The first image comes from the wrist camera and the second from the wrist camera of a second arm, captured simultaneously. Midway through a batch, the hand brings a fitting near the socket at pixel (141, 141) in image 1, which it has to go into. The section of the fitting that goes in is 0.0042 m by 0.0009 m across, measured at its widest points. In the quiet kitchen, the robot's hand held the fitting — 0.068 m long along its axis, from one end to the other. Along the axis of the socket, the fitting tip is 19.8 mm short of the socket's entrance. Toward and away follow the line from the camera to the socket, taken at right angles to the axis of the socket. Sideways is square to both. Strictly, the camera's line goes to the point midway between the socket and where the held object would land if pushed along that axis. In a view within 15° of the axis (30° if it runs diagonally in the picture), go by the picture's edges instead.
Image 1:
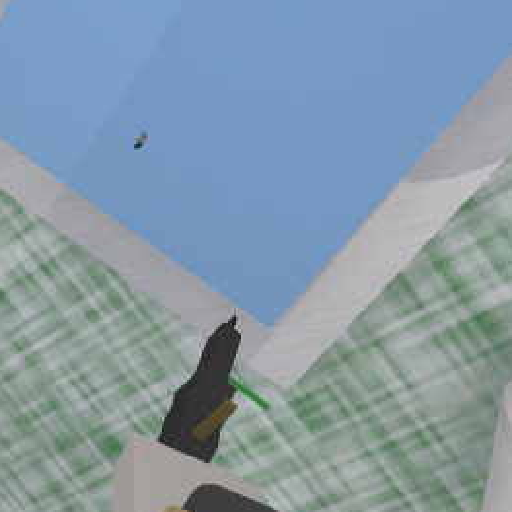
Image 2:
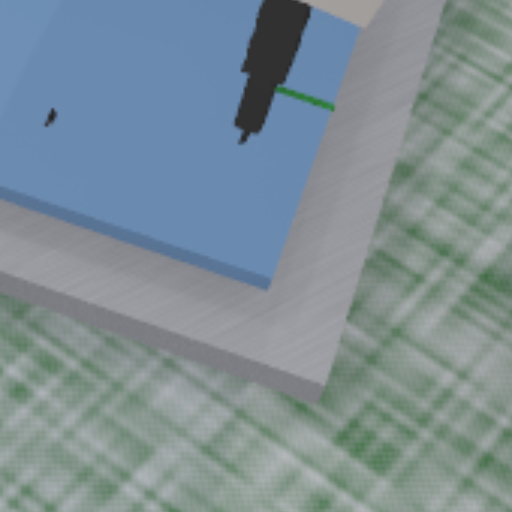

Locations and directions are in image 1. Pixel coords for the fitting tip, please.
[230, 322]
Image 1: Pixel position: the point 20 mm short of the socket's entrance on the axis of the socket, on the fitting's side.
[110, 177]
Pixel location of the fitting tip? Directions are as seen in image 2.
[245, 135]
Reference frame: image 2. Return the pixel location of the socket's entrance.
[51, 118]
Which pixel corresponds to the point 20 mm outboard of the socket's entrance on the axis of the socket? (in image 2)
[68, 29]
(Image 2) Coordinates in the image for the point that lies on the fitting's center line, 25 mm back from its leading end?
[280, 24]
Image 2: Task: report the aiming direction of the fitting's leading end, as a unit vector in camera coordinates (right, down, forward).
[-0.02, 0.53, 0.85]
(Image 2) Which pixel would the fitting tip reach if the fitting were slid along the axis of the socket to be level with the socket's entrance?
[217, 220]
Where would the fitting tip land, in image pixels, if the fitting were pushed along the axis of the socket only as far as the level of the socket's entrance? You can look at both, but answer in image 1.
[246, 270]
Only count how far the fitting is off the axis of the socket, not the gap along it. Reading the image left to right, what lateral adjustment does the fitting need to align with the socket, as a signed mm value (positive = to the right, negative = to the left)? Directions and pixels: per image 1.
-29.8 mm
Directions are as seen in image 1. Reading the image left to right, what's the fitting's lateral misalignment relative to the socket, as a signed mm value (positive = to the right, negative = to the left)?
+29.8 mm
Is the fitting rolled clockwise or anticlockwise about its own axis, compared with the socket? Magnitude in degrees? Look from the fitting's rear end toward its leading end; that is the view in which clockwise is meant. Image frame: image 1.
clockwise, 1.4°
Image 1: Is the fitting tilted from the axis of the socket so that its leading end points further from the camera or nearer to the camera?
nearer
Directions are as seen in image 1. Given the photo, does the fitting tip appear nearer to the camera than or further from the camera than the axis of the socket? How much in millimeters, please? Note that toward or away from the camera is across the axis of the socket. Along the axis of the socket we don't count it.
further, 14.1 mm
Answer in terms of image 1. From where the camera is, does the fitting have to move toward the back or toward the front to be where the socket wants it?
front
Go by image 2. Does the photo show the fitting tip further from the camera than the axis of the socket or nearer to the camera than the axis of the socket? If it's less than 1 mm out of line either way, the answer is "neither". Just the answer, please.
nearer
